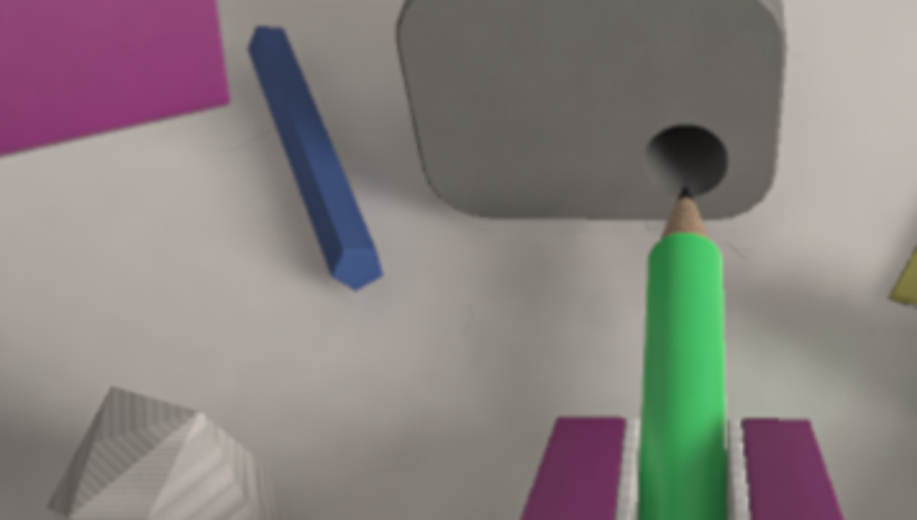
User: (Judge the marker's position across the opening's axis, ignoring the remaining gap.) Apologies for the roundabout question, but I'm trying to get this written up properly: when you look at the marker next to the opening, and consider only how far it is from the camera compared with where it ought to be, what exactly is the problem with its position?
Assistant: It's too close to the camera
